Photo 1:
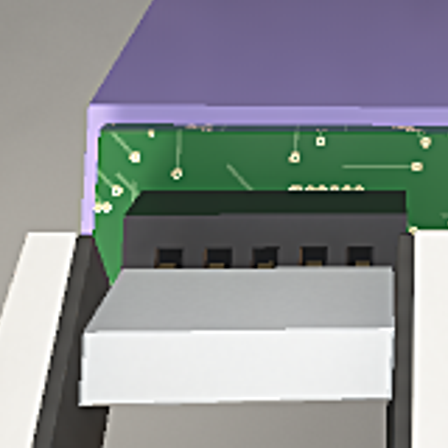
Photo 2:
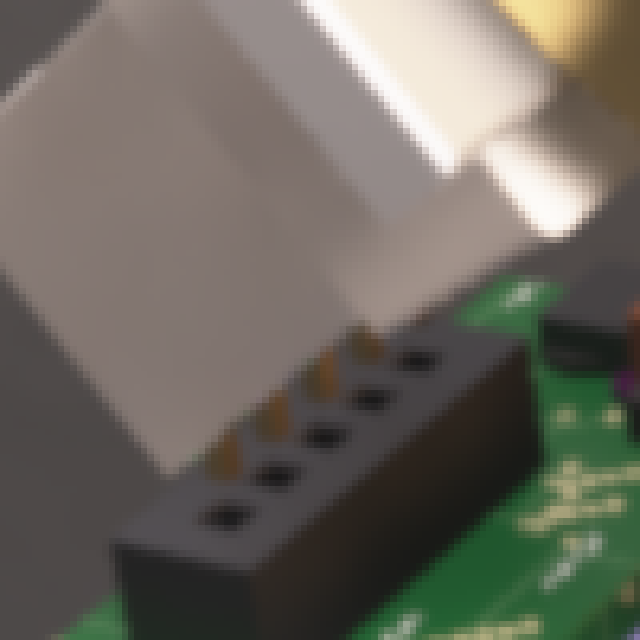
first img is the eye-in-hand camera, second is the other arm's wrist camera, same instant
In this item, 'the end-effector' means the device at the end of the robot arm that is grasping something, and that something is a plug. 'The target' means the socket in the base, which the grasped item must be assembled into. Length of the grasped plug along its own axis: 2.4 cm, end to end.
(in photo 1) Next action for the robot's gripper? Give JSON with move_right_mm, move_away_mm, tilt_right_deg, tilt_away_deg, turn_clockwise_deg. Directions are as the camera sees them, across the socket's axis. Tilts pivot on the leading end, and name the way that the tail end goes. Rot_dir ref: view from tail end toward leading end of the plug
{"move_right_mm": -0.3, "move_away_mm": 0.0, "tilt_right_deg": 0, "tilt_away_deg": 0, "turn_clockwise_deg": 0}
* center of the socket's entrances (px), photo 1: (265, 261)
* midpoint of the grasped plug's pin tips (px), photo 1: (265, 269)
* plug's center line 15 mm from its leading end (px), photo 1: (250, 326)
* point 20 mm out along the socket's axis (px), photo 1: (244, 337)
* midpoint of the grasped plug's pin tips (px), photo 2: (322, 397)
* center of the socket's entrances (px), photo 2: (324, 435)
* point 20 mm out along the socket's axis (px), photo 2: (277, 130)
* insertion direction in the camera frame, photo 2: [0.16, 0.92, 0.35]
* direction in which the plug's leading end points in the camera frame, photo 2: [0.16, 0.92, 0.35]
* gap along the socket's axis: 2.4 mm
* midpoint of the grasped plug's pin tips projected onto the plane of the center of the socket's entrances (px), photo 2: (328, 433)
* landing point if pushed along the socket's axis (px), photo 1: (267, 261)

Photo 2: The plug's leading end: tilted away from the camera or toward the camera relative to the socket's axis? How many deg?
0°
